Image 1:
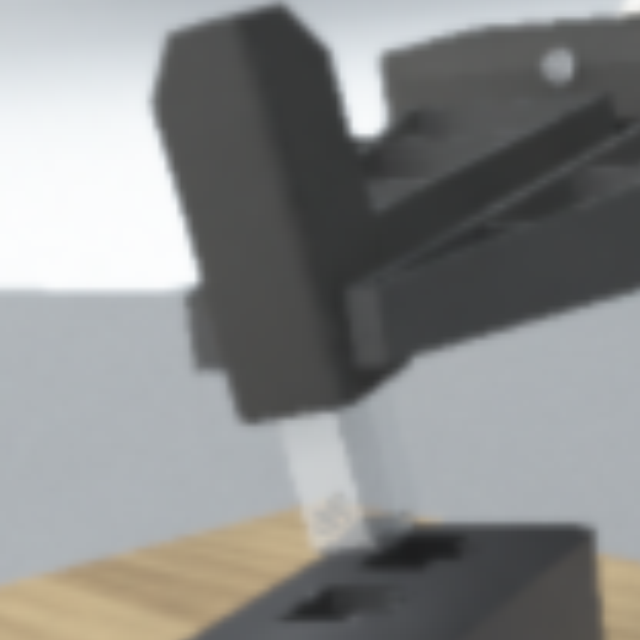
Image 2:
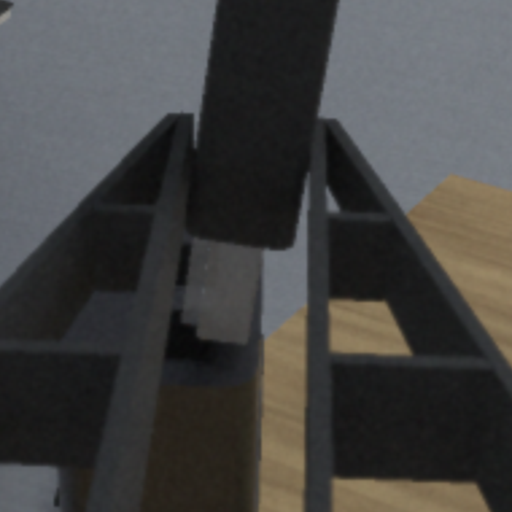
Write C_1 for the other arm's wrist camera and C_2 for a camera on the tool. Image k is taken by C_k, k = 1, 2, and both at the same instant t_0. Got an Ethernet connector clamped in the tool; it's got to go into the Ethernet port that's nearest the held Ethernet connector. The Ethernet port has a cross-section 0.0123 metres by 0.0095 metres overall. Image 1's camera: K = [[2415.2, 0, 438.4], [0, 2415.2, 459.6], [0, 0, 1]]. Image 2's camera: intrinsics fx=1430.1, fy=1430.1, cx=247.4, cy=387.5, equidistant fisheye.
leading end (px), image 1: [365, 531]
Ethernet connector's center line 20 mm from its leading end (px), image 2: [246, 182]
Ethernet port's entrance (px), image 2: [184, 334]
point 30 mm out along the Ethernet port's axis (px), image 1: [382, 264]
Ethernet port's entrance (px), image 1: [413, 552]
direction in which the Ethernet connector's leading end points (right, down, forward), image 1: [0.25, 0.94, 0.22]
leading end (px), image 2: [223, 321]
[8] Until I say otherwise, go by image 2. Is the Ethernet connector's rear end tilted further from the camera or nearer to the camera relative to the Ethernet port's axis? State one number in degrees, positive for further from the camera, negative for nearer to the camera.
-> 4
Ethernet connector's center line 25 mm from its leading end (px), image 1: [302, 300]
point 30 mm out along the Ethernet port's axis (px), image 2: [183, 128]
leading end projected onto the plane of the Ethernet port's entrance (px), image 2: [223, 335]
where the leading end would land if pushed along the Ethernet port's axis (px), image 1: [368, 552]
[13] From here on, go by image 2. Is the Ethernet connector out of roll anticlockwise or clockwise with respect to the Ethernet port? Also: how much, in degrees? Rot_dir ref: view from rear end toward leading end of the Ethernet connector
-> 1 degree clockwise
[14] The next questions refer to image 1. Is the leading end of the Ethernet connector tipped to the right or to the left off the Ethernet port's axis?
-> right
